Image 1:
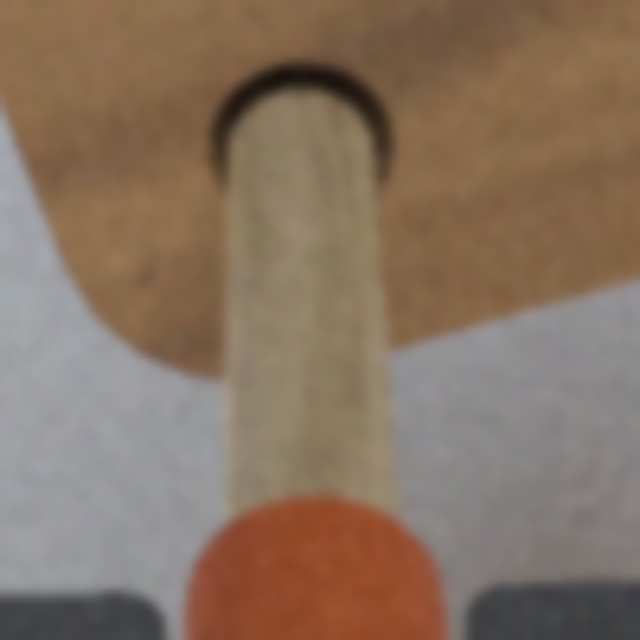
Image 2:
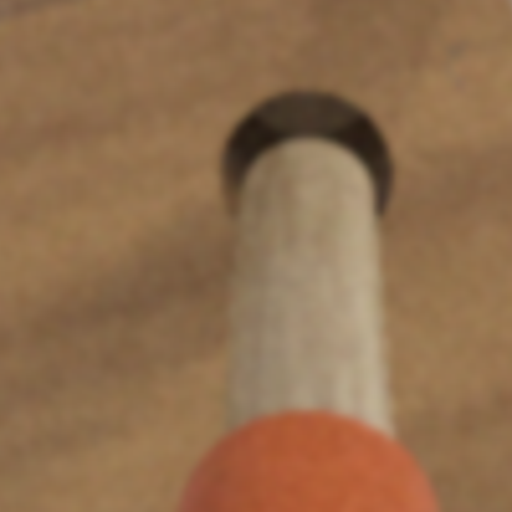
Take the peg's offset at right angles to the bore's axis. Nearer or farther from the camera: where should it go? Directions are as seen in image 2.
nearer

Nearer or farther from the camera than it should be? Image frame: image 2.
farther

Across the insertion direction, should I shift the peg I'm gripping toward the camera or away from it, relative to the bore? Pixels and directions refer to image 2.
I should shift it toward the camera.
